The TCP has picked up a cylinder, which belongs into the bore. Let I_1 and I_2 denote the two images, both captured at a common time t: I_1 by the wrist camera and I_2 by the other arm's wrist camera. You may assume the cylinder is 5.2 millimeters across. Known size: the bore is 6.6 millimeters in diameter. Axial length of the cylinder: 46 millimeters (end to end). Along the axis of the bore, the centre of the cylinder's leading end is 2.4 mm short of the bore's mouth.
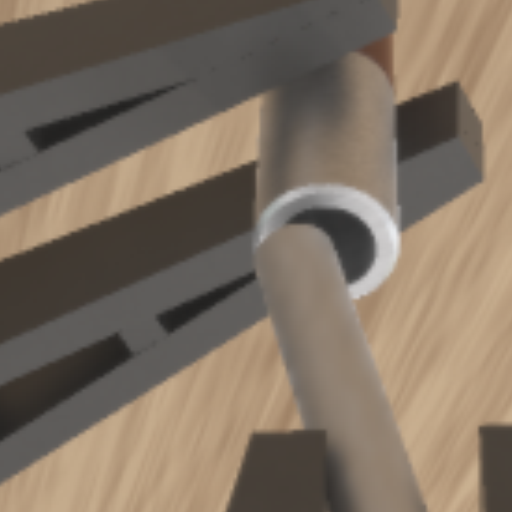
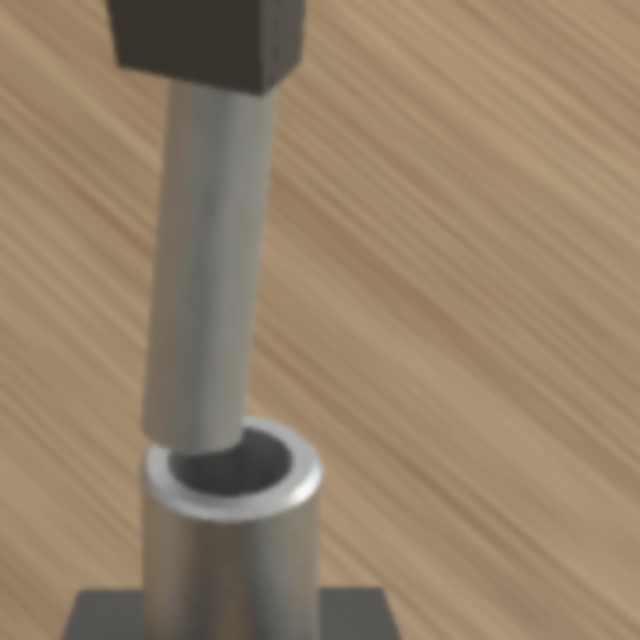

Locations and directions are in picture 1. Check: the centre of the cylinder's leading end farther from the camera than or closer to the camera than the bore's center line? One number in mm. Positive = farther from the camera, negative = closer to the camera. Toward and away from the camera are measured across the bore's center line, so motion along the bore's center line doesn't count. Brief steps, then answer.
Picture 1: tip at x=293, y=255, bore at x=325, y=249
Picture 2: tip at x=190, y=436, bore at x=230, y=460
Let g be the gap along the axis, d the offset away from picture 1's camera, and s the offset to the right in picture 1
s ≈ -2.1 mm
In picture 1 it looks 0.4 mm out along the axis: 0.57 g + 0.82 d + 0.01 s = 0.4
In picture 2 it looks 1.3 mm out along the axis: 0.82 g - 0.28 d + 0.49 s = 1.3
Solving: g = 2.4 mm, d = -1.2 mm
Answer: -1.2
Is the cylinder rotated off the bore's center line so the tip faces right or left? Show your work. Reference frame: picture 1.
Tip at x=293, y=255
20 mm back along its center line: x=359, y=456
If it were straight, that would be at x=286, y=461
The difference has a component of 73.4 px right
At about 17.73 px/mm, that's 73.4 / 17.73 = 4.1 mm
Its rear end leans asin(4.1 / 20) = 12° that way, so its tip points left
Answer: Left
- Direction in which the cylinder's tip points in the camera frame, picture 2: [-0.10, 0.90, 0.42]
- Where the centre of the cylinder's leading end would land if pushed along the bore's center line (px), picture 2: x=191, y=474
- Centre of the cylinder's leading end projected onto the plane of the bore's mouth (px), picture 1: x=294, y=233
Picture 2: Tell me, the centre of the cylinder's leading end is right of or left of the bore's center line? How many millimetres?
2.0 mm left
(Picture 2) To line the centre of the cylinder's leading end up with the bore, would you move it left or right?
Right
